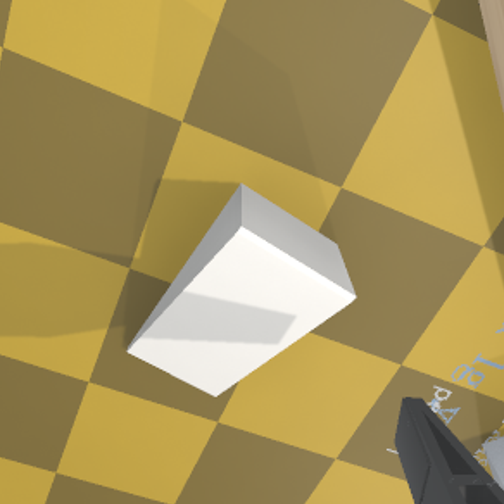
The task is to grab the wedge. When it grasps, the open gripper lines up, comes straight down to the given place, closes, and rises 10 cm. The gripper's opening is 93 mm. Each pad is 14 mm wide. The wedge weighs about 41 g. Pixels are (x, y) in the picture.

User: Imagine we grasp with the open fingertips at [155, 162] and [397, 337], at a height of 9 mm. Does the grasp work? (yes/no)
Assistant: yes
